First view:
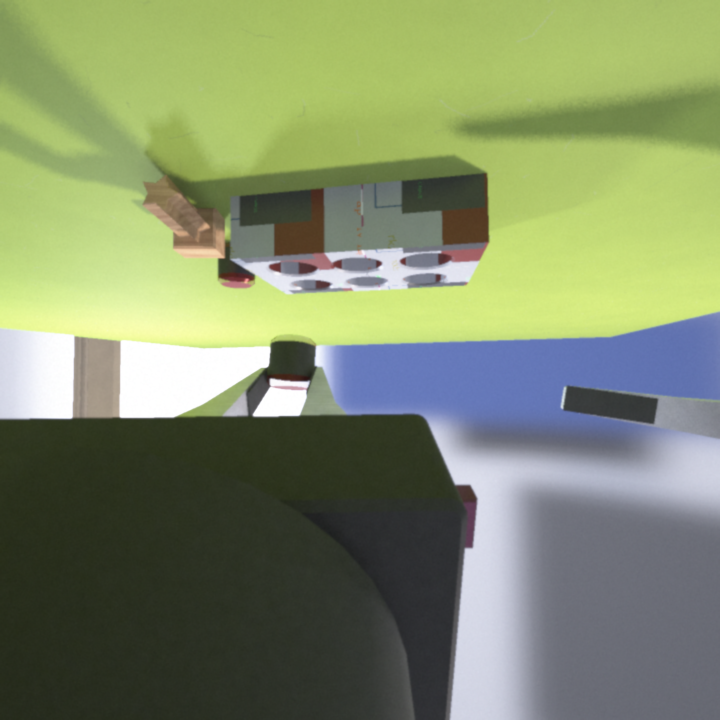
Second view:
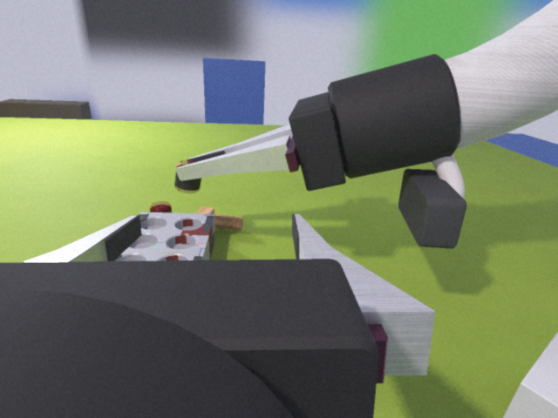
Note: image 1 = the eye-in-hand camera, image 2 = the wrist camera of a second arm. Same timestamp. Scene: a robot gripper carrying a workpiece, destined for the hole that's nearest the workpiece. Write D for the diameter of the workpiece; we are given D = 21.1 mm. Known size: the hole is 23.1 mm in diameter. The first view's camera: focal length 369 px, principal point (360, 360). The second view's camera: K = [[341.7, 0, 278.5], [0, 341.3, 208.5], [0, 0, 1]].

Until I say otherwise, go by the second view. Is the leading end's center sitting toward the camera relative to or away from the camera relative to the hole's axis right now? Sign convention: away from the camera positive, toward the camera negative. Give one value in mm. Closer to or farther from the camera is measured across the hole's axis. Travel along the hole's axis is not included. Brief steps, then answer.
The second view: leading end at (186, 189), hole at (188, 223)
The first view: leading end at (293, 339), hole at (293, 269)
Let g be the gap along the axis, d the offset away from the second view's camera, and s the offset to the right in the second view
s ≈ 0.2 mm
In the second view it looks 29.1 mm out along the axis: 0.89 g + 0.46 d = 29.1
In the first view it looks 0.3 mm across the axis (right is positive): -0.85 d - 0.52 s = 0.3
Solving: g = 32.9 mm, d = -0.5 mm
Final answer: -0.5
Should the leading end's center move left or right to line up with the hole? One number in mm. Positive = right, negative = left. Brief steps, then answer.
Leading end at (186, 189), hole at (188, 223)
Gap along the axis ≈ 33.0 mm
Pushed straight in, it lands at (189, 223)
Its miss has a component of 0.3 px right
Scale that way ≈ 1.17 px/mm
Offset = 0.3 / 1.17 = 0.3 mm
Final answer: -0.3
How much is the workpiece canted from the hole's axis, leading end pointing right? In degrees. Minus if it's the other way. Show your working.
Leading end at (186, 189)
20 mm back along its center line: (190, 167)
If it were straight, that would be at (185, 166)
The difference has a component of 4.6 px right
At about 1.26 px/mm, that's 4.6 / 1.26 = 3.7 mm
Its rear end leans asin(3.7 / 20) = 11° that way, so its leading end points left
Final answer: -11
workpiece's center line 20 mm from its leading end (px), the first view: (290, 381)
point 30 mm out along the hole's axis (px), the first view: (293, 333)
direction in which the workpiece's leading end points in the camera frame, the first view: [0.04, -0.97, 0.22]
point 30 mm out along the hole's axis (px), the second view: (186, 192)
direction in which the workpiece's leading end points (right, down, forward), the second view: [-0.23, 0.89, 0.38]
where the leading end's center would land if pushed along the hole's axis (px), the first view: (293, 269)
